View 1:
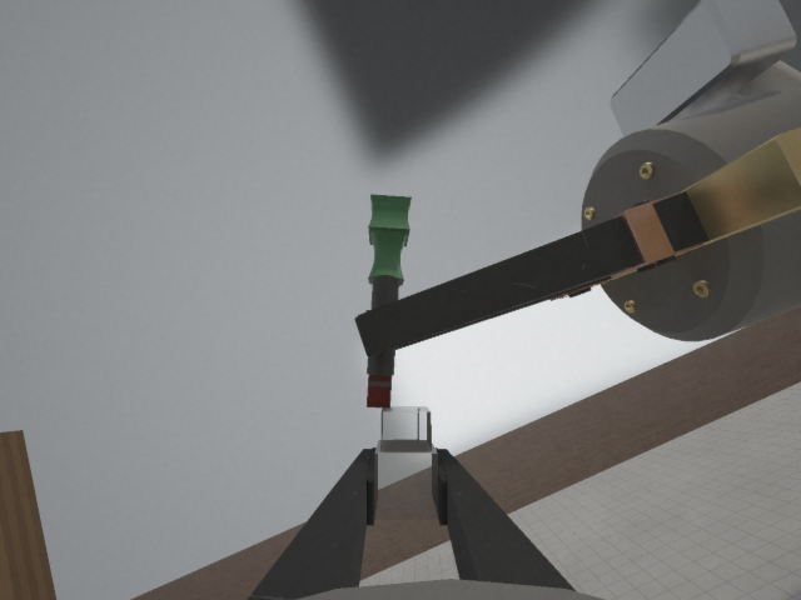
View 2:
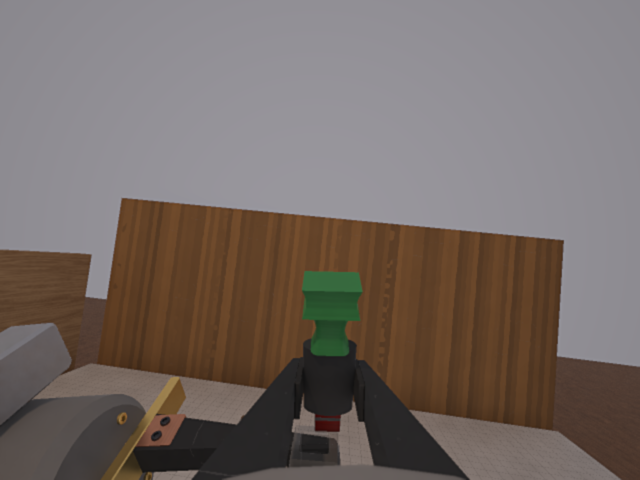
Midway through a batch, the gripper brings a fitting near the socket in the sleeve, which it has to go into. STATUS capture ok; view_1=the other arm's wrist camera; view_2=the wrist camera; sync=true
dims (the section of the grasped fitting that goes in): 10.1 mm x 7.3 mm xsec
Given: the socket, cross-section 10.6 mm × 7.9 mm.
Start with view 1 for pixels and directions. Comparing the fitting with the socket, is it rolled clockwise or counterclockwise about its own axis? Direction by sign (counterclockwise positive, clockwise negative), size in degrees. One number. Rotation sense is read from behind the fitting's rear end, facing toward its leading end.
2

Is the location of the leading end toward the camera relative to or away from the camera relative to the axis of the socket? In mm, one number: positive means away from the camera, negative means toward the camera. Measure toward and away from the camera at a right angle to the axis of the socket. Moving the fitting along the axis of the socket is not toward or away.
4.4

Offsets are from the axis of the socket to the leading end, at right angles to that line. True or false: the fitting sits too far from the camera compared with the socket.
True

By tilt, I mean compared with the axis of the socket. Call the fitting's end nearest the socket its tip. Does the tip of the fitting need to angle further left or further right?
Further right

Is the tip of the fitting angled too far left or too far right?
Too far left

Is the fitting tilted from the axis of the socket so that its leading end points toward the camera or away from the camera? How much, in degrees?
0°

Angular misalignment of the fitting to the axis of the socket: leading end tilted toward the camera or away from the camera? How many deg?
0°
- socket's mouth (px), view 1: x=405, y=408
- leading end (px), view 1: x=378, y=406
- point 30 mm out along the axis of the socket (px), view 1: x=404, y=310
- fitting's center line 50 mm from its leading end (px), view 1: x=387, y=252
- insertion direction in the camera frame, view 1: [0.00, 0.99, -0.16]
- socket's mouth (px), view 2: x=315, y=442
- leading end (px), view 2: x=327, y=423
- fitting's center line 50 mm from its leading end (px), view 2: x=330, y=321
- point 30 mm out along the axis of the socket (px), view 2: x=316, y=379
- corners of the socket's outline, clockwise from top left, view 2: x=302, y=432, x=329, y=434, x=328, y=453, x=300, y=451
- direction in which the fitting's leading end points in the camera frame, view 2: [-0.01, 0.93, 0.38]
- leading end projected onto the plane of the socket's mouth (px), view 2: x=327, y=424
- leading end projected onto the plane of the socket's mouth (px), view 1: x=378, y=407
